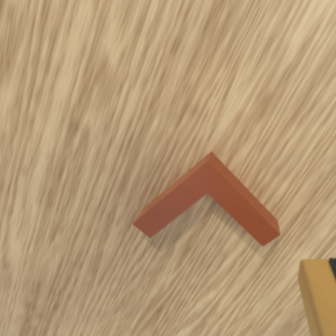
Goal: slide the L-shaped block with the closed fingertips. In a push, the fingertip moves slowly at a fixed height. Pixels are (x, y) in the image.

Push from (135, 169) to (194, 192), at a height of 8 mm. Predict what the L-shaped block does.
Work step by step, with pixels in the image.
In the image, it goes mostly right.
The center of mass is at (209, 201).
The push's line passes through the center of mass.
Pushing right, through the center of mass, slides it with almost no turn.
Answer: It slides along with almost no turn.
